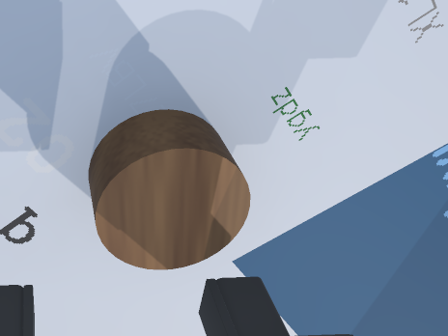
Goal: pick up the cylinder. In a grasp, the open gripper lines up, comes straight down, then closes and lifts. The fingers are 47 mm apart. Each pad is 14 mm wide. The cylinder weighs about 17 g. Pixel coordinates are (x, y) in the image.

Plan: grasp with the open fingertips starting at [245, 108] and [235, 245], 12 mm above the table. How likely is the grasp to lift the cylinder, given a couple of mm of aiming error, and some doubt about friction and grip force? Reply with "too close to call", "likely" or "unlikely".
unlikely
